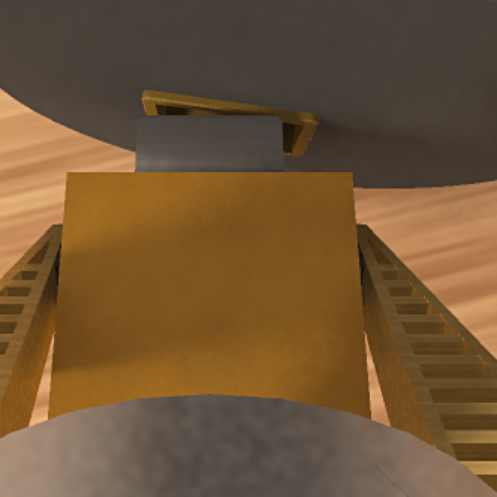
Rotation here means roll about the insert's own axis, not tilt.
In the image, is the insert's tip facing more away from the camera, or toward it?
Away
